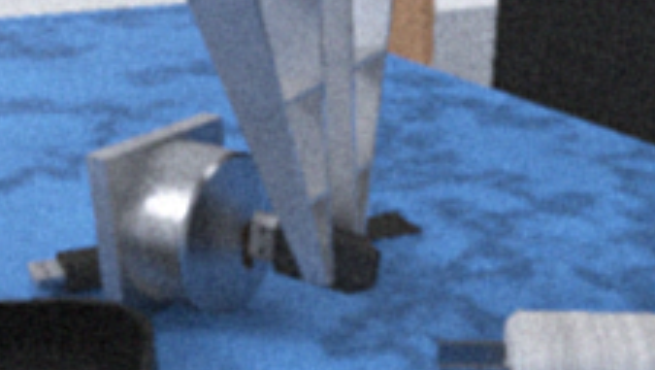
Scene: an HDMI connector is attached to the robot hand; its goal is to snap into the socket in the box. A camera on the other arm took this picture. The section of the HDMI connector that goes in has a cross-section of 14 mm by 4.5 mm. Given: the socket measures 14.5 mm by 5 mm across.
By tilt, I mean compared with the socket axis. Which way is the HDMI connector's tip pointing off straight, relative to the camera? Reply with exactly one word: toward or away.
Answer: toward

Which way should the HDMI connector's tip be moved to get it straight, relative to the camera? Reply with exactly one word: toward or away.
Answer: away

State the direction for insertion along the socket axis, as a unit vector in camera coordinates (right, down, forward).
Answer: [-0.87, -0.25, 0.42]

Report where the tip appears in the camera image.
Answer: [253, 234]

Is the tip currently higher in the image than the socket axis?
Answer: Yes

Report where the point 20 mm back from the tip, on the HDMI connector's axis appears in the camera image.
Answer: [314, 252]

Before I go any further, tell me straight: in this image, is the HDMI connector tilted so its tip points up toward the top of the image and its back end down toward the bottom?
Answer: Yes

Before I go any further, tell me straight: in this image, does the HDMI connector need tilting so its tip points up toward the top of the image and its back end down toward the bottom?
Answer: No

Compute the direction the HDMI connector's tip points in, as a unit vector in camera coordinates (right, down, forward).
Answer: [-0.91, -0.30, 0.27]

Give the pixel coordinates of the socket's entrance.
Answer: [247, 246]

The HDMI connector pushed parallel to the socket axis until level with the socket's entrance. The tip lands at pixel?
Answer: [247, 233]

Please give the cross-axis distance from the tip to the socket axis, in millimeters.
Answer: 4 mm
